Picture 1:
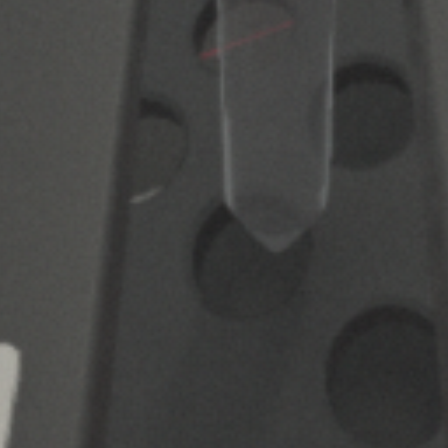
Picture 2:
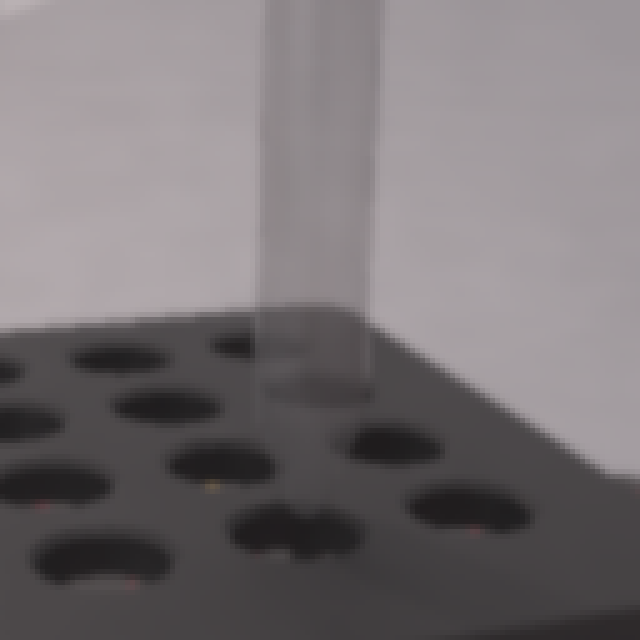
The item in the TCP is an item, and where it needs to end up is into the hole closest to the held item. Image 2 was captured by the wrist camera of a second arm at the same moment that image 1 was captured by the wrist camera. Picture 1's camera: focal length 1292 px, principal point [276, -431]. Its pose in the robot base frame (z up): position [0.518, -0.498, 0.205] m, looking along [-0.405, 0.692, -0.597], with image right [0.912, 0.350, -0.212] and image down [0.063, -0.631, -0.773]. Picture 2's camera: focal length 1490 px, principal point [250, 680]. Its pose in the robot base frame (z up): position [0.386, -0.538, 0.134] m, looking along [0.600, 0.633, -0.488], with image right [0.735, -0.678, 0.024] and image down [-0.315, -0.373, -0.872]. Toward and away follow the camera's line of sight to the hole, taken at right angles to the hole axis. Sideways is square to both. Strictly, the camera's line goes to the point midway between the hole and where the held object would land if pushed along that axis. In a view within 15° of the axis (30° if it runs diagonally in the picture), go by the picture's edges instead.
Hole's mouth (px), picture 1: [247, 248]
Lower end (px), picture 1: [276, 239]
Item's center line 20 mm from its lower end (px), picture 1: [276, 105]
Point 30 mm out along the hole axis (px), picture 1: [163, 78]
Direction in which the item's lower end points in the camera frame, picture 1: [0.00, 0.85, 0.53]
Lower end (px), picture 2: [305, 513]
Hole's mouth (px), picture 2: [295, 530]
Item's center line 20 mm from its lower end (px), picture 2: [314, 274]
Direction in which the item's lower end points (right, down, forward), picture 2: [-0.02, 0.96, 0.27]
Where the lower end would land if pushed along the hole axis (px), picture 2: [305, 517]
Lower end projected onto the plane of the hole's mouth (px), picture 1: [277, 241]

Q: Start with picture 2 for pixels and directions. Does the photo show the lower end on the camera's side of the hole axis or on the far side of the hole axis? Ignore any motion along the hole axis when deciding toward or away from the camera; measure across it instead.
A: Far side

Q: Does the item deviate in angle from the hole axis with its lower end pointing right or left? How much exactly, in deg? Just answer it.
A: 1 deg right

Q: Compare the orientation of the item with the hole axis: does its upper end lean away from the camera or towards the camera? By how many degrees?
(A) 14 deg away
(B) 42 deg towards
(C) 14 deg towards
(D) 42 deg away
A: A

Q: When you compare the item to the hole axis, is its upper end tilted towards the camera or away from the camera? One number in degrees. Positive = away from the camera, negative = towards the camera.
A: 14
